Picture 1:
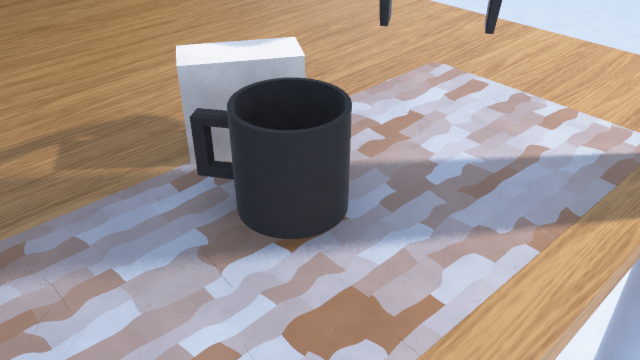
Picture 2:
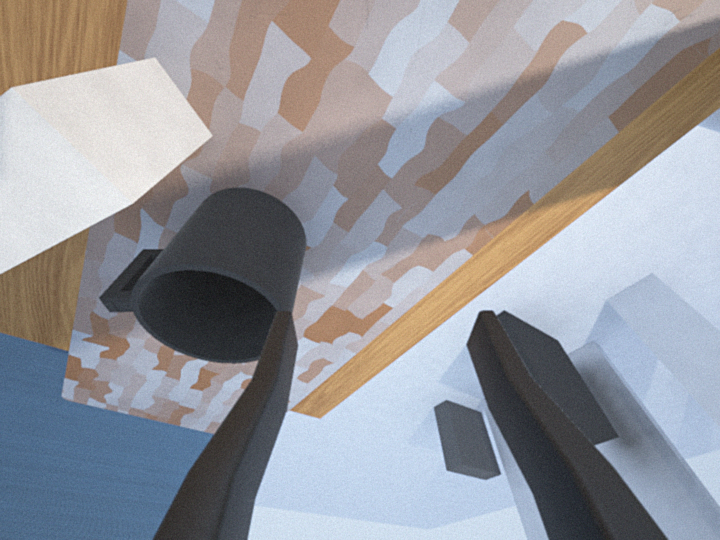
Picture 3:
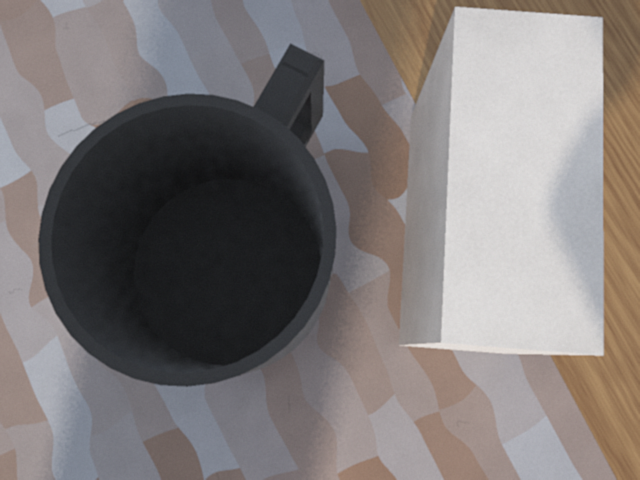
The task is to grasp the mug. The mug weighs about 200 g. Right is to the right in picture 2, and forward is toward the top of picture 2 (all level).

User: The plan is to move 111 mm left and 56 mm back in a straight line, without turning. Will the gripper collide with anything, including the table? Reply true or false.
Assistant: false
